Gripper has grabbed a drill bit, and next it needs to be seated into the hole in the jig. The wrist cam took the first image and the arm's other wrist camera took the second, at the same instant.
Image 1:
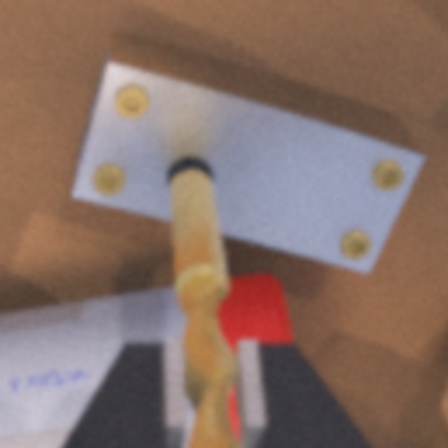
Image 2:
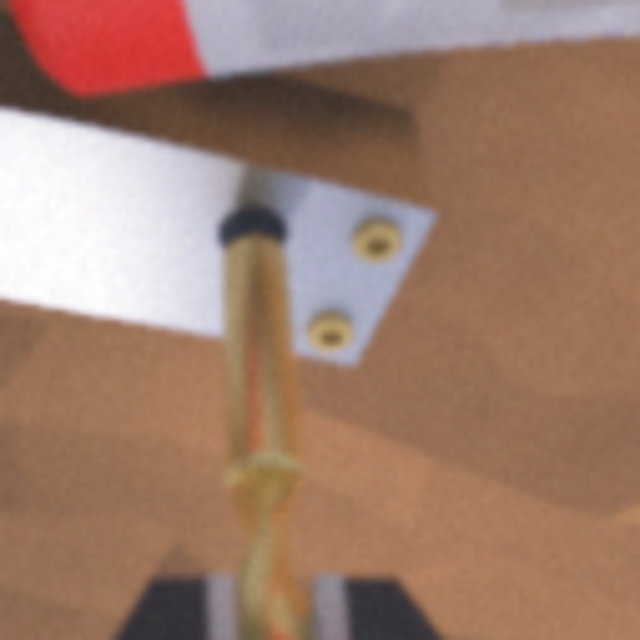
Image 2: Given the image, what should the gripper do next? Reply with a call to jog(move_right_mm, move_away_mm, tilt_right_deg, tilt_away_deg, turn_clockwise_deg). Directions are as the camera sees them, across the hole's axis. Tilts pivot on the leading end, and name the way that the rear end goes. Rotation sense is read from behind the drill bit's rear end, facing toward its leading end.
jog(0.0, 0.0, 0, 0, 0)
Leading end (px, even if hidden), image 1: [191, 188]
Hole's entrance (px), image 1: [190, 177]
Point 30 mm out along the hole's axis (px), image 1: [198, 263]
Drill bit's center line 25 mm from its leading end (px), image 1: [199, 260]
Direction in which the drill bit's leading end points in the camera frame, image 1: [0.00, -0.63, 0.77]
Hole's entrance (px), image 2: [252, 233]
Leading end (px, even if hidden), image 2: [254, 258]
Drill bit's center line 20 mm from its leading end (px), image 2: [261, 383]
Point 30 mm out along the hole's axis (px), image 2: [263, 422]
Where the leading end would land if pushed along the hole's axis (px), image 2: [252, 233]
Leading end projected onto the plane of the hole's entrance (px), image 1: [189, 177]
